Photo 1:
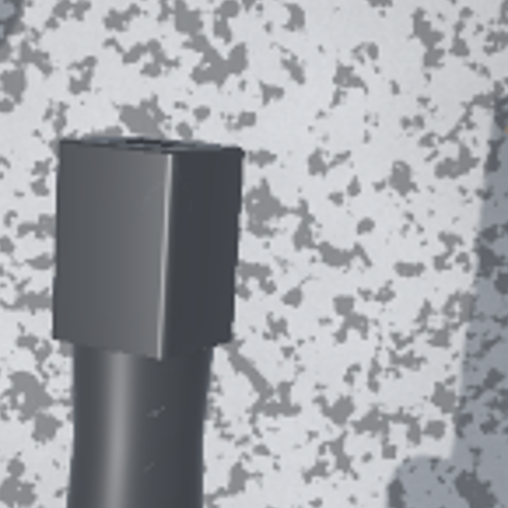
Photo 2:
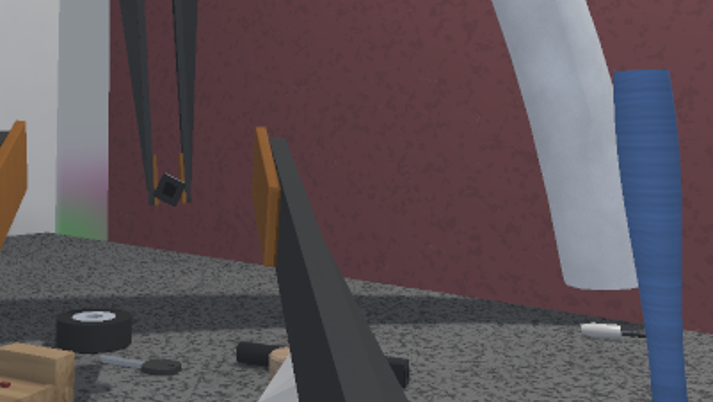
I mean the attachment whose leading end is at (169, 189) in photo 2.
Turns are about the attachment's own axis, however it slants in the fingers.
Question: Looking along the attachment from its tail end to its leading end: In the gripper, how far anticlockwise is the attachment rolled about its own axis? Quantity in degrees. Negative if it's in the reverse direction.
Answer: +30
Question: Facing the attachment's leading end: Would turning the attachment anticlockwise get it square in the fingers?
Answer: yes
